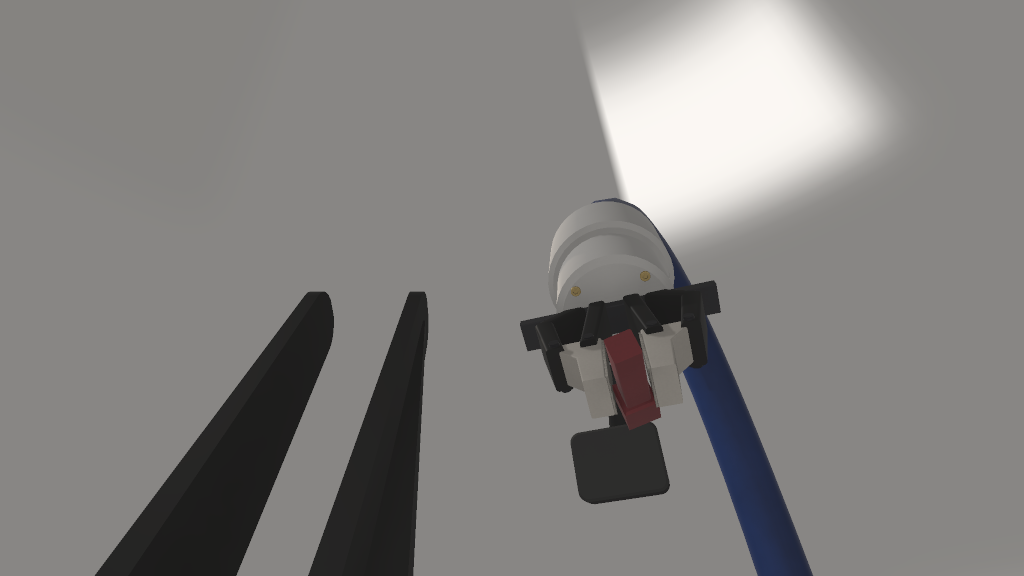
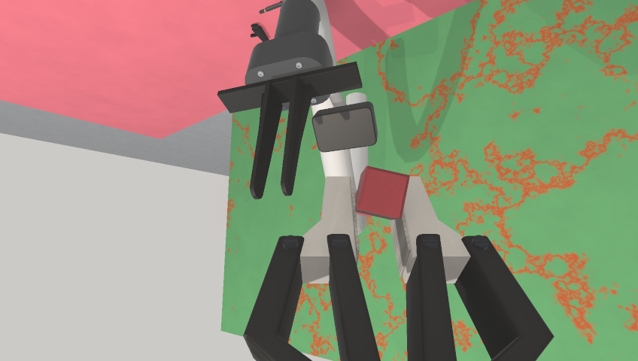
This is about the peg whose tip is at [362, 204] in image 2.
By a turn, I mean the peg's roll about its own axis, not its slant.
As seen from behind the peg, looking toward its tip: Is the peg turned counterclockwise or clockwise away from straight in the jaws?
Clockwise

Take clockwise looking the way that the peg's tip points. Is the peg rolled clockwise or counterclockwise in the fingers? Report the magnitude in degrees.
Clockwise, 13°

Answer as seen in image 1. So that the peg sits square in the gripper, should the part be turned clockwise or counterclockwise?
Clockwise

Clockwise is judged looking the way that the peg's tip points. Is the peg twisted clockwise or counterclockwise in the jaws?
Clockwise
